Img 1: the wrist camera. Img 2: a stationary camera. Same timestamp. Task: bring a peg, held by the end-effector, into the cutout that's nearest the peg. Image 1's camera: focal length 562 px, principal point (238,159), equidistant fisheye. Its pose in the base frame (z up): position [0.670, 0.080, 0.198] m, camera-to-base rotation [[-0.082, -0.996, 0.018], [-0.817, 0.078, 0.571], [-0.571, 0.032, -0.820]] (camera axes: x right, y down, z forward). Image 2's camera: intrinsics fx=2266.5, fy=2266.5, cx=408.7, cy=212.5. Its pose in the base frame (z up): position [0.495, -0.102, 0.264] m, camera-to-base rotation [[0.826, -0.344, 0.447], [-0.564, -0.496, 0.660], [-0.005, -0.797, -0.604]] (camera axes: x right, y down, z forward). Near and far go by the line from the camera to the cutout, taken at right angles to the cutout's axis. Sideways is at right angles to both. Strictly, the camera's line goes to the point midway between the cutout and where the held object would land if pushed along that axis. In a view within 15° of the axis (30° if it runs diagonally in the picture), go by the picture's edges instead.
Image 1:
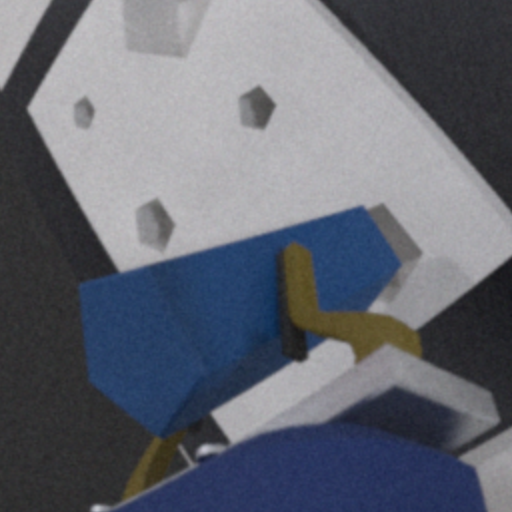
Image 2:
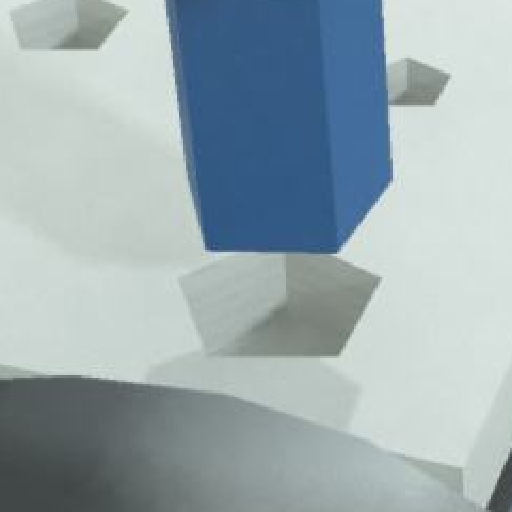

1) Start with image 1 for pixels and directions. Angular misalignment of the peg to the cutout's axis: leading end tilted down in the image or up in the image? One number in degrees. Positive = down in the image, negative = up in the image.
0
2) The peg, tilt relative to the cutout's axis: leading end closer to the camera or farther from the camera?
closer
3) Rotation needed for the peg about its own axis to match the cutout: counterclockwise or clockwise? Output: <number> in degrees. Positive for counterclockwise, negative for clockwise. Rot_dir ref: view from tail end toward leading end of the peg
5
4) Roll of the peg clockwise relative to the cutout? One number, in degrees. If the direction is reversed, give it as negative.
5
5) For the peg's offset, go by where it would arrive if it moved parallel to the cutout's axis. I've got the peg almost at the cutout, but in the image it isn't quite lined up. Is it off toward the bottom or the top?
top
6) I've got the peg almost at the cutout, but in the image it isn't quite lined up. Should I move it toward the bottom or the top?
bottom
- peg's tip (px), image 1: (348,259)
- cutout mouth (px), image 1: (371,254)
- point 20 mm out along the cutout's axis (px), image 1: (347,266)
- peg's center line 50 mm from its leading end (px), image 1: (249,303)
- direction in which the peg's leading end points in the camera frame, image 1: [0.60, -0.05, 0.79]
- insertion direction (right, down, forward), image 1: [0.57, -0.03, 0.82]
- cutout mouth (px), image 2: (277,299)
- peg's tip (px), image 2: (285,201)
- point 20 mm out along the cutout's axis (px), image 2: (272,201)
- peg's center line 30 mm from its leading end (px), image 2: (269,41)
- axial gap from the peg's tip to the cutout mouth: 19 mm
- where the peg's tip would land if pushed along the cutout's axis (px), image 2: (289,294)
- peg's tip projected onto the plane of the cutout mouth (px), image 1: (371,248)
